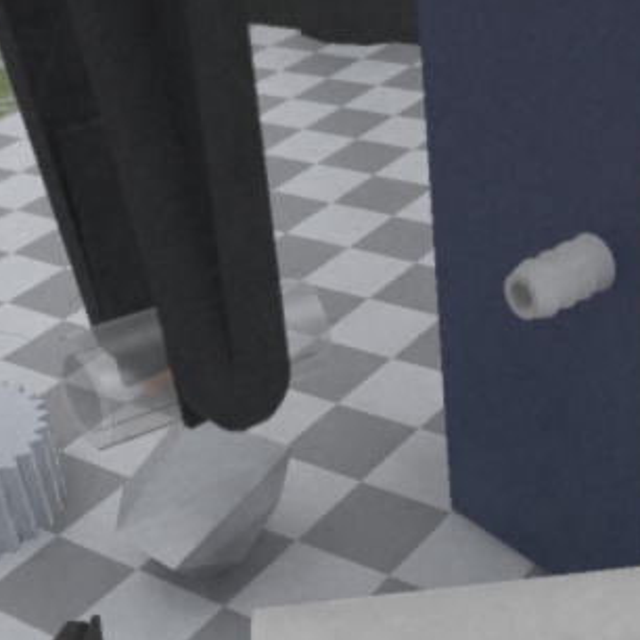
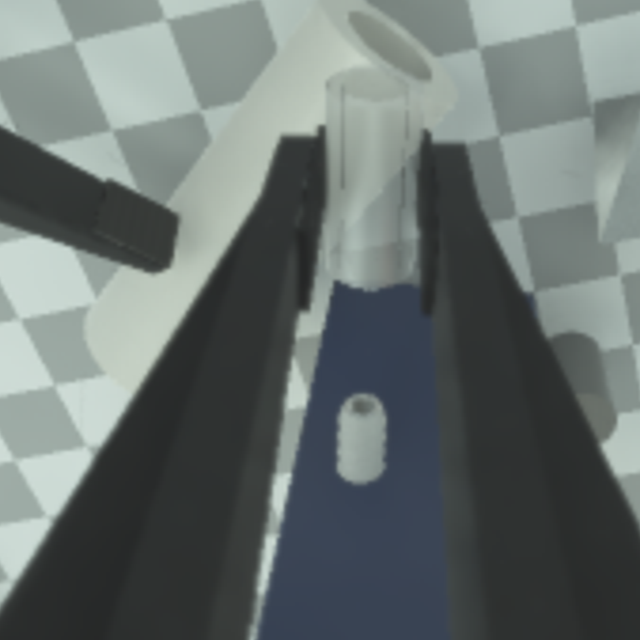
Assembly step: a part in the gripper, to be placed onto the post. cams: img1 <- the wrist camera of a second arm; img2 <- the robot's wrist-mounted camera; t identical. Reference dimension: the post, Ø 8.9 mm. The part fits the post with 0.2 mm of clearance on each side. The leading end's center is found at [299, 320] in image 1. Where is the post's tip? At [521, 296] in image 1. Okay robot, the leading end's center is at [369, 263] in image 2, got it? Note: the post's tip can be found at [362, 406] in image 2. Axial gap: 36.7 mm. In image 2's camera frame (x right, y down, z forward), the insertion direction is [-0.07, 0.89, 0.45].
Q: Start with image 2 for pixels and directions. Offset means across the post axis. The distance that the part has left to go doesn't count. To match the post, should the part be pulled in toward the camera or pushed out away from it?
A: Pushed out

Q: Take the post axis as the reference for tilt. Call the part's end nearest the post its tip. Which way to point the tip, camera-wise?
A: Toward the camera.

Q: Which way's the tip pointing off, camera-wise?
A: Away from the camera.
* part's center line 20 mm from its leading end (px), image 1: [160, 367]
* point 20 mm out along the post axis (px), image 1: [412, 348]
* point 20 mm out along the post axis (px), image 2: [366, 314]
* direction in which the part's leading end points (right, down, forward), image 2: [-0.07, 0.84, 0.54]
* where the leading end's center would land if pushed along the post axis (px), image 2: [362, 446]
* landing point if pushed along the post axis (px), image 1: [515, 225]
